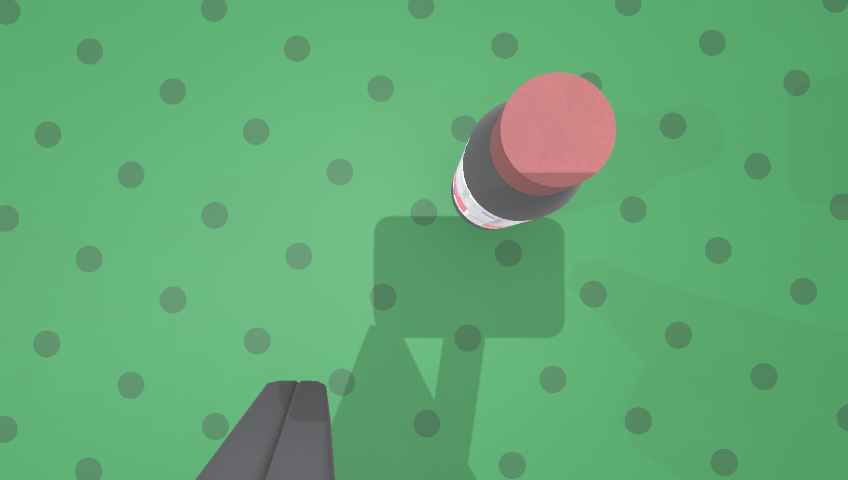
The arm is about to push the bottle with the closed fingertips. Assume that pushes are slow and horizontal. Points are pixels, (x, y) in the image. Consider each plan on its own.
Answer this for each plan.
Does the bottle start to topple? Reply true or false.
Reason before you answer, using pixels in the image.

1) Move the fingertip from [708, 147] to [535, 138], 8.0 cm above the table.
Center of mass: [509, 173]
The push is 8.0 cm up, and the edge of the base is 1.9 cm past the center of mass.
Tipping takes table friction over about 0.2, and most tables have more.
Answer: true

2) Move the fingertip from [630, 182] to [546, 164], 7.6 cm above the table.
Center of mass: [509, 173]
The push is 7.6 cm up, and the edge of the base is 1.9 cm past the center of mass.
Tipping takes table friction over about 0.2, and most tables have more.
Answer: true
